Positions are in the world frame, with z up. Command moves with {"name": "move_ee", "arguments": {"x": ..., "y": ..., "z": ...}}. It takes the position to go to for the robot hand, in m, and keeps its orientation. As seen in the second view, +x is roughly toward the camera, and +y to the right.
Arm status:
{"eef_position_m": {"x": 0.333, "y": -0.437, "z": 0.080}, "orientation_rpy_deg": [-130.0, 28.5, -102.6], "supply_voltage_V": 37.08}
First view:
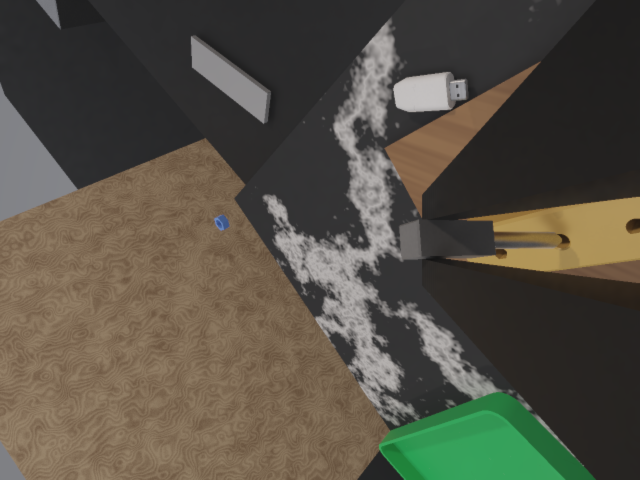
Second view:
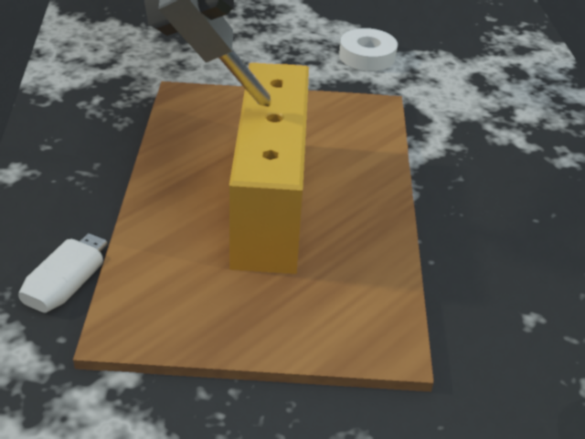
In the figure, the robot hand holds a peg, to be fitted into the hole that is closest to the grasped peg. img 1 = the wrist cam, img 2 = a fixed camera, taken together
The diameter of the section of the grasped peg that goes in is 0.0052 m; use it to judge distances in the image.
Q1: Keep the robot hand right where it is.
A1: {"name": "move_ee", "arguments": {"x": 0.333, "y": -0.437, "z": 0.080}}
